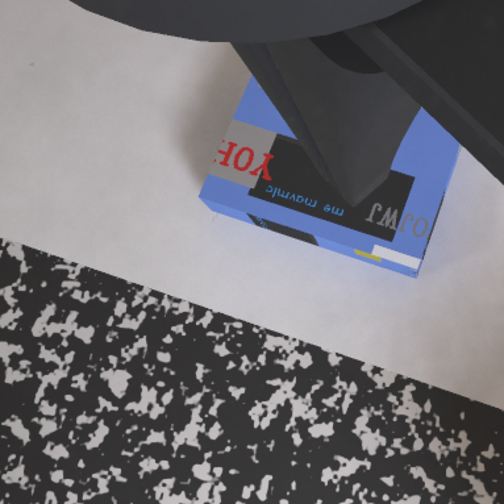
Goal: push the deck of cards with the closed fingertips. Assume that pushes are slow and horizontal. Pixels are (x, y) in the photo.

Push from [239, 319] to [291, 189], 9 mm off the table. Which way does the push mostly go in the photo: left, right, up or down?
up

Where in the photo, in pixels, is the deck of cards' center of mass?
[337, 167]

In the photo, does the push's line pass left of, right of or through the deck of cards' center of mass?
Left of it

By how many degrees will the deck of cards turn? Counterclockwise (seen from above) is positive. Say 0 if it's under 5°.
-19
